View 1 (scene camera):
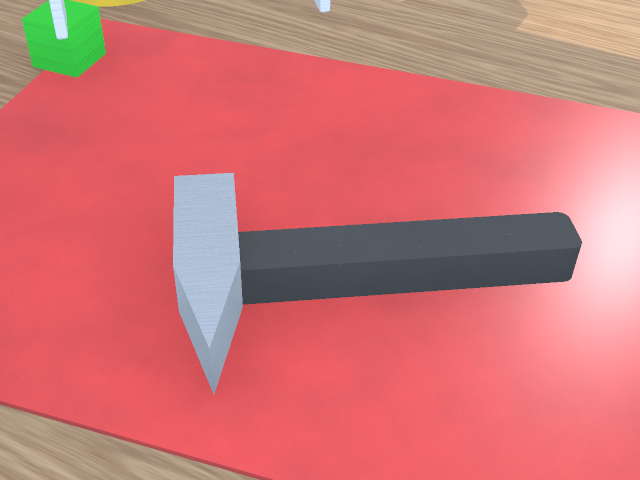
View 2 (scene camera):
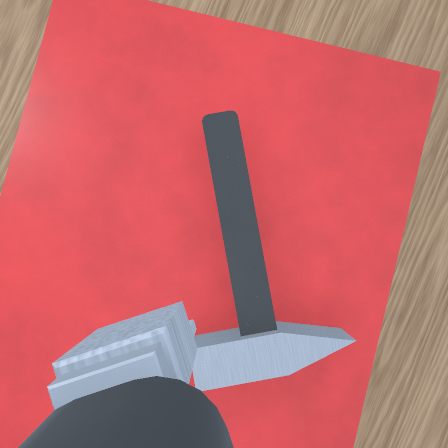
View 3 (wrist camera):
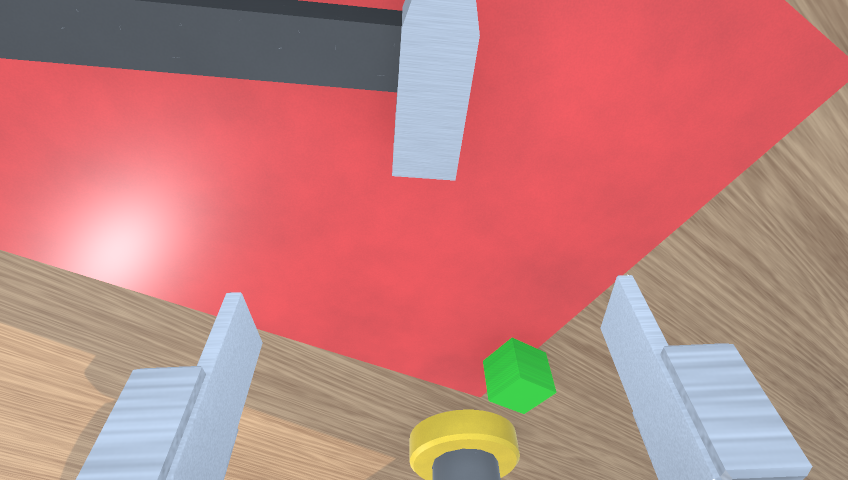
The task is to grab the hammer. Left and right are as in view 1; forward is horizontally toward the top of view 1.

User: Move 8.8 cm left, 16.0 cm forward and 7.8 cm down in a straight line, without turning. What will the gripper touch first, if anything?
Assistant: Nothing
